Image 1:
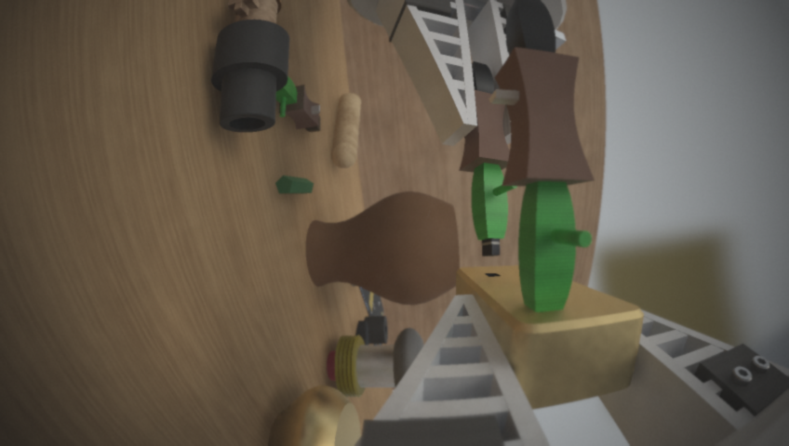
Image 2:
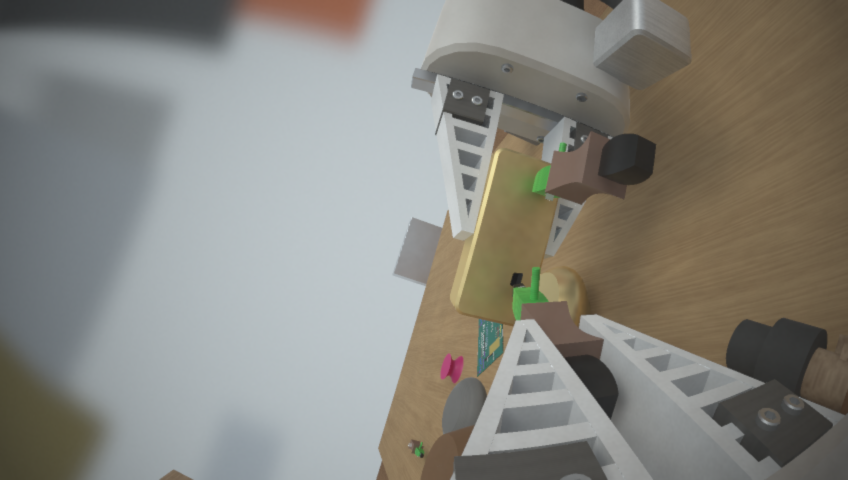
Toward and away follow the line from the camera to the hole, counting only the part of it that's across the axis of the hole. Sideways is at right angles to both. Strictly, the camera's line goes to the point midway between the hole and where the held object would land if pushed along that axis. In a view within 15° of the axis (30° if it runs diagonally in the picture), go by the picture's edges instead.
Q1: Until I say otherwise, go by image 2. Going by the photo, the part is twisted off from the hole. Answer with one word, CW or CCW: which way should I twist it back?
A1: CW
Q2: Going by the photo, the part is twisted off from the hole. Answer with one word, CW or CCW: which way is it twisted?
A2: CCW
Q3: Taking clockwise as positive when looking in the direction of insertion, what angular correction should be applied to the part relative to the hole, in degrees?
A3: 16.3°
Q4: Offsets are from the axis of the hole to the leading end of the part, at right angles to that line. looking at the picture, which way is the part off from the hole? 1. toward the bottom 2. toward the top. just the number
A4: 1
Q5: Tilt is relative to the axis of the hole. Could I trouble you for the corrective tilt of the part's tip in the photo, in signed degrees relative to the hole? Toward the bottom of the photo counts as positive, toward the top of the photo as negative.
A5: +10.2°
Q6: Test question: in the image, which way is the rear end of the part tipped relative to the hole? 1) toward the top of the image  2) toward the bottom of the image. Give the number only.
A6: 2
